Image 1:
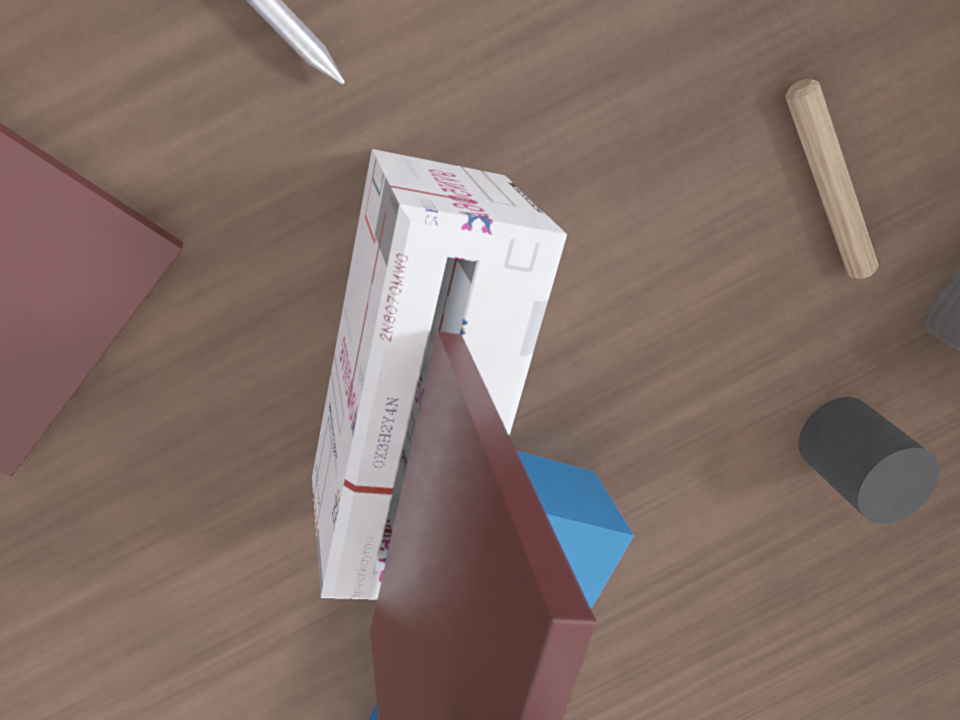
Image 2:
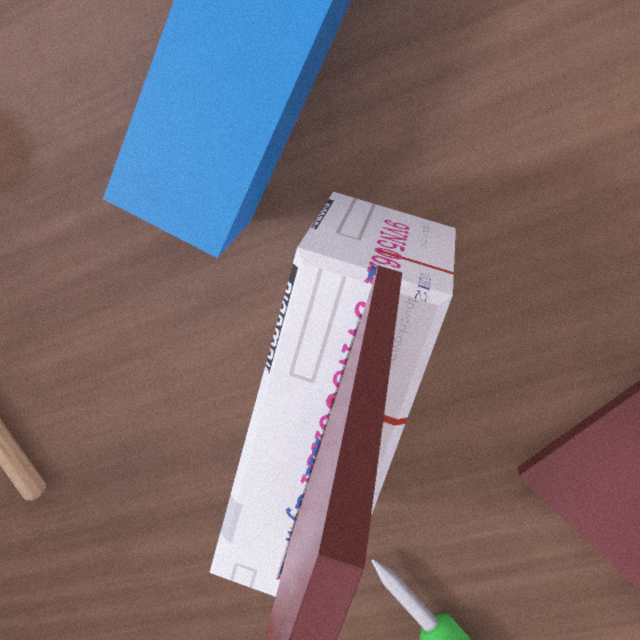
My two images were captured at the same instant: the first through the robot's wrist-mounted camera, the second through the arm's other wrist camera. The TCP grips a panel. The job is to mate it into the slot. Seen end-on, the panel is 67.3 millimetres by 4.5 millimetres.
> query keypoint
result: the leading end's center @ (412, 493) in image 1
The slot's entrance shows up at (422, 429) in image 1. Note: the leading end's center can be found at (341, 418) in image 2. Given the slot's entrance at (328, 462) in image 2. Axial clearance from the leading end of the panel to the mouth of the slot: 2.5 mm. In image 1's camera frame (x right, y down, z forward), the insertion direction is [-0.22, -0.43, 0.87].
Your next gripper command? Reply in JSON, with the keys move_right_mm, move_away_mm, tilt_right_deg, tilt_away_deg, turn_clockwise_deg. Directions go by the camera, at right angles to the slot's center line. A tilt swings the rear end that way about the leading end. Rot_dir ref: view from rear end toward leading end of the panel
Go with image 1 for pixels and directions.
{"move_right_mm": 5.0, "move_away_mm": -11.6, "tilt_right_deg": 1, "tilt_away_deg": 3, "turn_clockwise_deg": 0}
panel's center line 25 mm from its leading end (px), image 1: (430, 576)
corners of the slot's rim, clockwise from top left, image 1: (447, 257), (477, 262), (401, 573), (374, 572)
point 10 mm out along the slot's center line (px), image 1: (431, 458)
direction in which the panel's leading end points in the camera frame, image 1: [-0.19, -0.39, 0.90]
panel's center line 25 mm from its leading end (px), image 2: (323, 497)
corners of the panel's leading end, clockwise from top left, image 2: (378, 264), (402, 271), (310, 545), (290, 538)
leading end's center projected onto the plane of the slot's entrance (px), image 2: (343, 412)
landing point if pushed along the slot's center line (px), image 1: (410, 485)
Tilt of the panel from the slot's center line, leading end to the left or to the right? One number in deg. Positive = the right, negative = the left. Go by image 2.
-2
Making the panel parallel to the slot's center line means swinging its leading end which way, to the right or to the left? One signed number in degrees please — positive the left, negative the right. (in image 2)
-2
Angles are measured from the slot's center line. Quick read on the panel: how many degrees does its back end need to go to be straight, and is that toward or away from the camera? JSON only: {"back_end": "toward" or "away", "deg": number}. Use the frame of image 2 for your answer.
{"back_end": "toward", "deg": 2}
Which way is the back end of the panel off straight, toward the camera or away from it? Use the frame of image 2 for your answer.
Away from the camera, by 2°.
